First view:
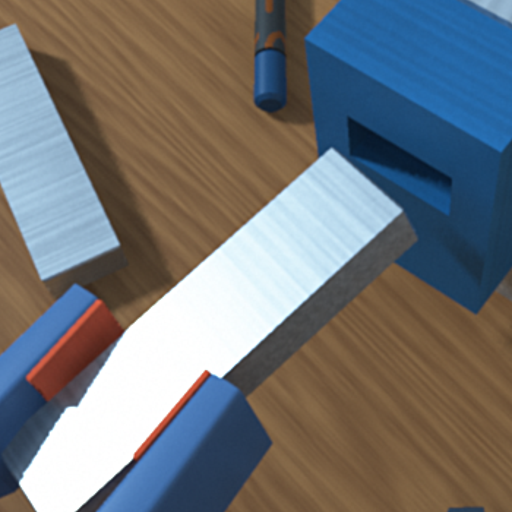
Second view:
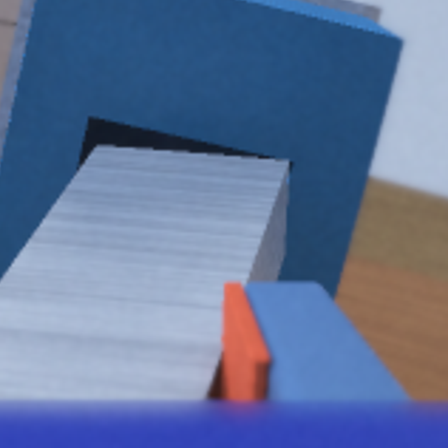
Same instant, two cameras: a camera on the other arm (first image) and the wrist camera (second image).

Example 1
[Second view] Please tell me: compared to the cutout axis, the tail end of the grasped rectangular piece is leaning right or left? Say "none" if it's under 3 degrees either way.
left
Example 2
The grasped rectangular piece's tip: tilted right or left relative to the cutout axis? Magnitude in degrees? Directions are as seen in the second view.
14 degrees right
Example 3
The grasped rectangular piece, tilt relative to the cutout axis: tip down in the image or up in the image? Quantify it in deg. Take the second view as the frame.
8 degrees up
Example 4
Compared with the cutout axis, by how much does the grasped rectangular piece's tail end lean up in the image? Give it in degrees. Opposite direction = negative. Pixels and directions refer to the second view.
-8
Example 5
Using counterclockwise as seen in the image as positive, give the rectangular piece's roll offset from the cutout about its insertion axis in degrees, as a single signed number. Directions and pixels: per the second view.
12
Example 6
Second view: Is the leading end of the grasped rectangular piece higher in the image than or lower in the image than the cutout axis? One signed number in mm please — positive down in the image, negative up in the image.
-1.3
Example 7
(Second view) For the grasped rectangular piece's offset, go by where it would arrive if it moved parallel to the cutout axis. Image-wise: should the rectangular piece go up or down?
Down
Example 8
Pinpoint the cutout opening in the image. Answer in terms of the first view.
(398, 166)
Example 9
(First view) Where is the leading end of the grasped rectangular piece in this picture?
(376, 191)
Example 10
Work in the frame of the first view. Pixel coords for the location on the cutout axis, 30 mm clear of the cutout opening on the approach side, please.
(278, 309)
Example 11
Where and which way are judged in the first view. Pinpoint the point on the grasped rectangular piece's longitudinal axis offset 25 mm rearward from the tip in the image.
(254, 302)
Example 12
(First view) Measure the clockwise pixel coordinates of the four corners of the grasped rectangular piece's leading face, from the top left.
(336, 148), (403, 208), (417, 234), (351, 176)
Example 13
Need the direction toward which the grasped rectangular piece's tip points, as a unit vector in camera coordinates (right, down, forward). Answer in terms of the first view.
[0.73, -0.67, 0.12]
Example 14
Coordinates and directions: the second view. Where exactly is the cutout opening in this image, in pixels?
(178, 197)
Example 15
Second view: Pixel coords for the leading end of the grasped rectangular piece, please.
(191, 198)
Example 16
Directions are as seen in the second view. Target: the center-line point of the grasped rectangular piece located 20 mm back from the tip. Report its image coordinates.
(147, 288)
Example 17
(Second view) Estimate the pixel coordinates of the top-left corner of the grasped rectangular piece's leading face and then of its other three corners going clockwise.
(102, 148), (284, 163), (280, 248), (102, 232)
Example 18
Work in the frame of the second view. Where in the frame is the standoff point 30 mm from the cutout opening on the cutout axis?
(206, 287)
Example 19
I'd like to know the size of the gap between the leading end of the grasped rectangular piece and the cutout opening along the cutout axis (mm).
6.4
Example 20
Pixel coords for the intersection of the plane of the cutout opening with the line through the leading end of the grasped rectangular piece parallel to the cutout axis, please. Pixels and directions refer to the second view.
(186, 183)
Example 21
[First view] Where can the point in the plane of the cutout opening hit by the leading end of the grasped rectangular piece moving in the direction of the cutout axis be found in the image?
(400, 162)
